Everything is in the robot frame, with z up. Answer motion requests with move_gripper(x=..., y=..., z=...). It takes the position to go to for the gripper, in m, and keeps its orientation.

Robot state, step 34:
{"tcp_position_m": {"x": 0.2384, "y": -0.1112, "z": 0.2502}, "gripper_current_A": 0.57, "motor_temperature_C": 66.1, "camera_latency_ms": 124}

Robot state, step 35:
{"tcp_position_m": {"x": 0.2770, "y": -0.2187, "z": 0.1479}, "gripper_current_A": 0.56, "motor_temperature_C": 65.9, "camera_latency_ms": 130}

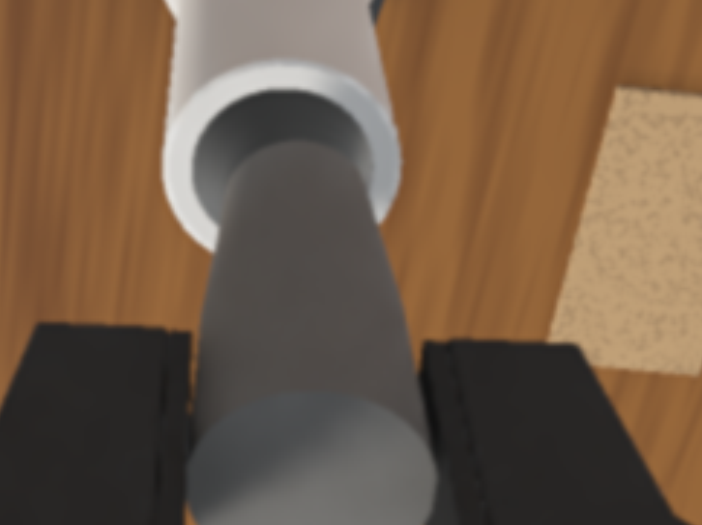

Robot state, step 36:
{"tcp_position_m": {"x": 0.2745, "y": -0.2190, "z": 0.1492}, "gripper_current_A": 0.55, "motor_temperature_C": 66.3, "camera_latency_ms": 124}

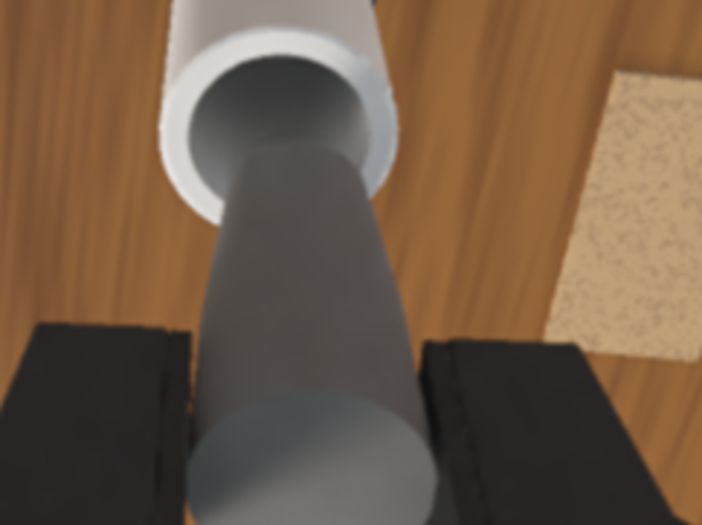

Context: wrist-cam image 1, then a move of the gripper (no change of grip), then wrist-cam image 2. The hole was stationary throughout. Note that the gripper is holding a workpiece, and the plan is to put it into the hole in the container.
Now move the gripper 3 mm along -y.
move_gripper(x=0.2745, y=-0.2220, z=0.1492)
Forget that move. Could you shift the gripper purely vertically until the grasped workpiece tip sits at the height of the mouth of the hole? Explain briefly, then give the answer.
Now at {"x": 0.2745, "y": -0.2190, "z": 0.1492}
Move by {"x": 0.0000, "y": 0.0000, "z": -0.0042}
x: 0.2745 + 0.0000 = 0.2745
y: -0.2190 + 0.0000 = -0.2190
z: 0.1492 - 0.0042 = 0.1450
So: move_gripper(x=0.2745, y=-0.2190, z=0.1450)
